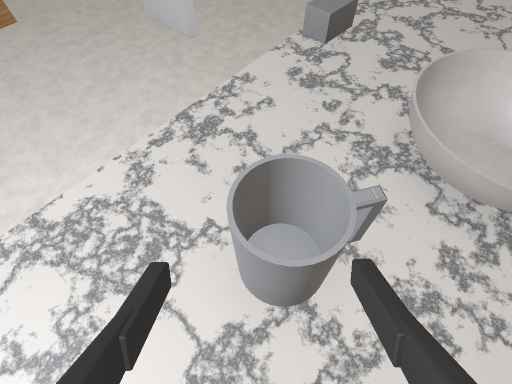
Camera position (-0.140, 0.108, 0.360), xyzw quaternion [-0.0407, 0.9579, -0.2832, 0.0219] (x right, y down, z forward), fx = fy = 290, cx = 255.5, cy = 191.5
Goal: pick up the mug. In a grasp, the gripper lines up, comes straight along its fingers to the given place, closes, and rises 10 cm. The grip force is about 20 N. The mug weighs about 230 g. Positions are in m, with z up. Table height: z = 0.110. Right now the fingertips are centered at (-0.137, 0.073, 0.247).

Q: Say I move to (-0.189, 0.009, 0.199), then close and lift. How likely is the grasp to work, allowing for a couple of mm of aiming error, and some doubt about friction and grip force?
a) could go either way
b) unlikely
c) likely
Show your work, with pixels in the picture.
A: Open fingertips: (295, 206) and (406, 204)
Their height above the table: 0.089 m
Way in: clear.
The fingers overlap it by 0.022 m from their tips.
Width at the pads: 0.006 m
Once gripped, the pads press on it about 5° from head-on.
Weight: about 230 g
Center of mass: (292, 239)
The pads can hold that.
Answer: c
